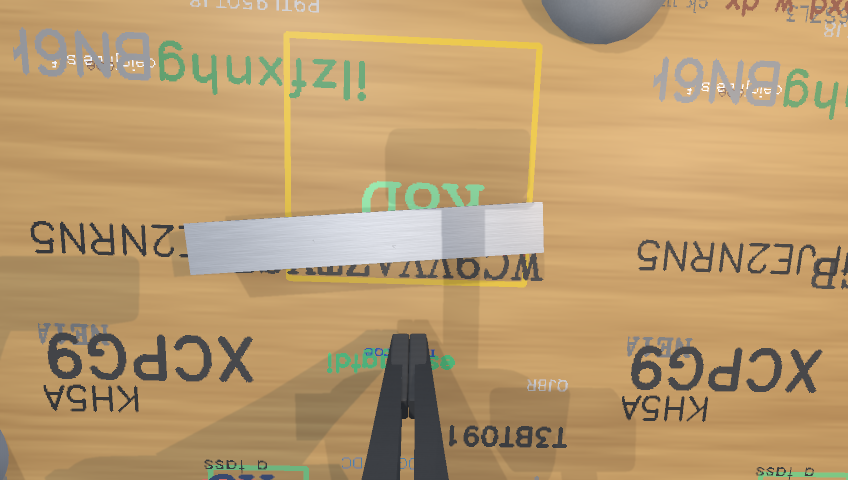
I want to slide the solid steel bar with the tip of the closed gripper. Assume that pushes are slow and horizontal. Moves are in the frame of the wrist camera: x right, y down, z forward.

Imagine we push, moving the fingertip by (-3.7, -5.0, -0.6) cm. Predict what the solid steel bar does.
It slides, and turns clockwise by about 15° (seen from above).

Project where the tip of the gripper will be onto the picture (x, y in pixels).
(316, 223)

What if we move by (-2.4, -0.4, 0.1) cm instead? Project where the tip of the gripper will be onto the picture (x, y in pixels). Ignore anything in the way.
(353, 332)

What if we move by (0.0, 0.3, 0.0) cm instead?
(409, 349)

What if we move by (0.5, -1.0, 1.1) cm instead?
(421, 312)

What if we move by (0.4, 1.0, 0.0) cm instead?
(418, 367)

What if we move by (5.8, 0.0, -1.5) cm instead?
(561, 355)
